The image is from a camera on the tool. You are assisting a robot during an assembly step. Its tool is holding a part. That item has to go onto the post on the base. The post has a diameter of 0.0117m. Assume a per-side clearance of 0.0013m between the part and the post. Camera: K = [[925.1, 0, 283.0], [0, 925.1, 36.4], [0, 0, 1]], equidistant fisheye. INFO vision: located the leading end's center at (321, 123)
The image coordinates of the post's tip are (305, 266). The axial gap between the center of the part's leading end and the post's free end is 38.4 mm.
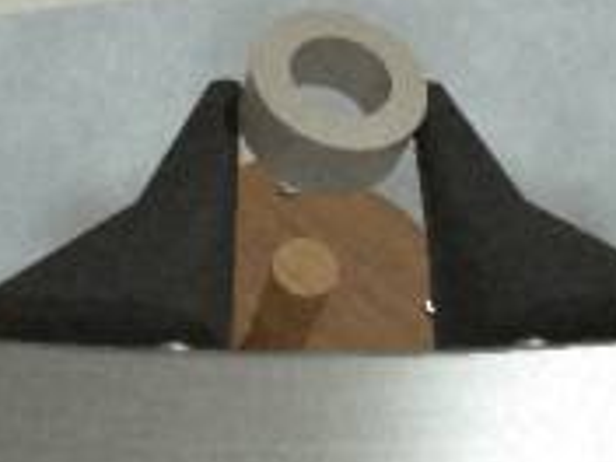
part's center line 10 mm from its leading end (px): (340, 78)
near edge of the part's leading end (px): (297, 188)
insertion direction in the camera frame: [-0.17, 0.69, 0.71]
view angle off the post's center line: 31.7°
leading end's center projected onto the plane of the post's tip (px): (277, 258)
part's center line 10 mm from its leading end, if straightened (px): (336, 77)

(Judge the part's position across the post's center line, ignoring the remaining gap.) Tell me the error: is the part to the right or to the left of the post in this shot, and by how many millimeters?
To the left, 5 millimeters
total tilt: 2.9°
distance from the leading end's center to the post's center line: 5 mm
